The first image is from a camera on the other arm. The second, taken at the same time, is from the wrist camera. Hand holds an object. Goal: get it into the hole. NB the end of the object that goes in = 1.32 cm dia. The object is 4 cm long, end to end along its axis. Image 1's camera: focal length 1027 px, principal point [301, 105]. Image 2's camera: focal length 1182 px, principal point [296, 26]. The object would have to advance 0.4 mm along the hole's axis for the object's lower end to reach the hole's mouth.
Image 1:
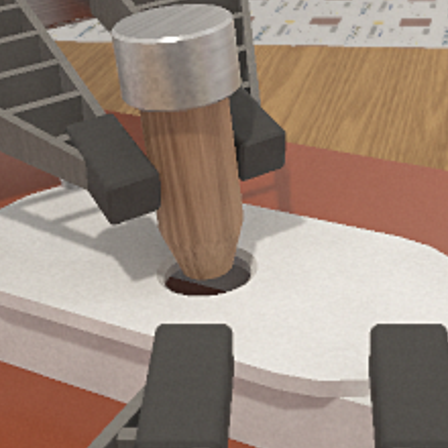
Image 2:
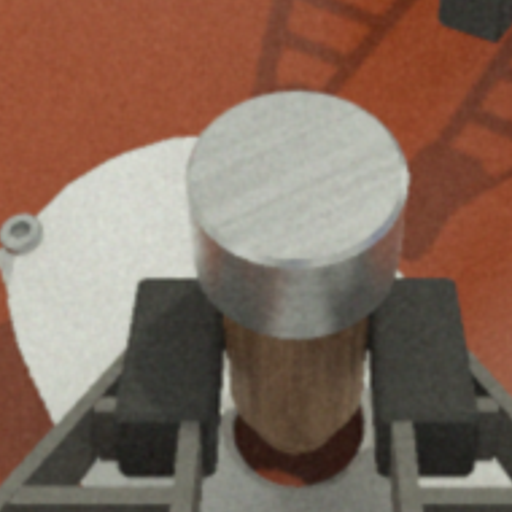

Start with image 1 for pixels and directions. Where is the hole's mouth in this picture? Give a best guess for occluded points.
[207, 269]
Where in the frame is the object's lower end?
[207, 266]
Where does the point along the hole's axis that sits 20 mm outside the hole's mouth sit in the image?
[197, 152]
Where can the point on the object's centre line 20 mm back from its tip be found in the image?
[190, 150]
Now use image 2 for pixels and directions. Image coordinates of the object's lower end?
[296, 416]
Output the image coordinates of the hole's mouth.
[298, 417]
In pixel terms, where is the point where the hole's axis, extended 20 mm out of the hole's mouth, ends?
[289, 306]
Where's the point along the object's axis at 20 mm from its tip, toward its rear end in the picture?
[296, 310]
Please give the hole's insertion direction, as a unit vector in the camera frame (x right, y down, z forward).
[0.04, 0.73, 0.68]
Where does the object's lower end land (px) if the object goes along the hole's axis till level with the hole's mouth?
[296, 418]
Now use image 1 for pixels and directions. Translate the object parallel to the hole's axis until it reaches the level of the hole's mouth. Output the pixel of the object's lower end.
[207, 268]
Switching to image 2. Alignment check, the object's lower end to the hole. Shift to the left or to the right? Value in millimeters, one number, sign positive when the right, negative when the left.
0.2
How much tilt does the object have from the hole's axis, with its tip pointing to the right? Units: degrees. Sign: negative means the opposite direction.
-2.3
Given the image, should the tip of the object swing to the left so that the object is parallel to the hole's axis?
no
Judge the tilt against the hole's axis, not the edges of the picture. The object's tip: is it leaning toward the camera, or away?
away
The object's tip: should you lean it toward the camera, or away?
toward
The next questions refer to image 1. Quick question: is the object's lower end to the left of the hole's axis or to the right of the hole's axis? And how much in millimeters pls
0.1 mm right
